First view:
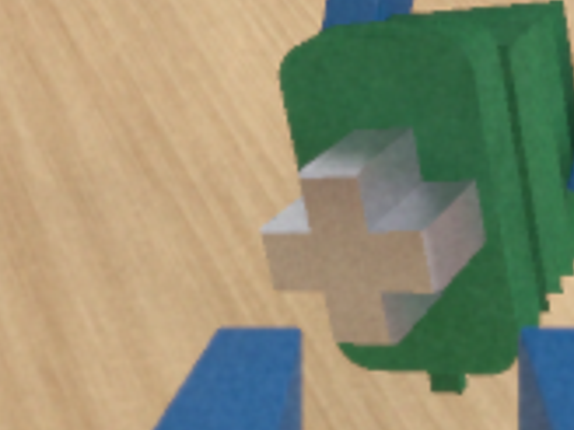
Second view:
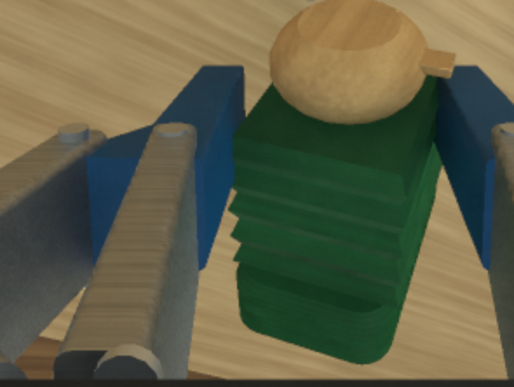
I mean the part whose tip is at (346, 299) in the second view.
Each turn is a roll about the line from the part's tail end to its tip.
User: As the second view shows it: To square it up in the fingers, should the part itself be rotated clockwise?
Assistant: no
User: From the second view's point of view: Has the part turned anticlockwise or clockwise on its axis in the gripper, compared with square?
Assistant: clockwise
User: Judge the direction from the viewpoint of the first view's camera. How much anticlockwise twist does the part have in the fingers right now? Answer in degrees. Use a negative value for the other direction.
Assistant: 19
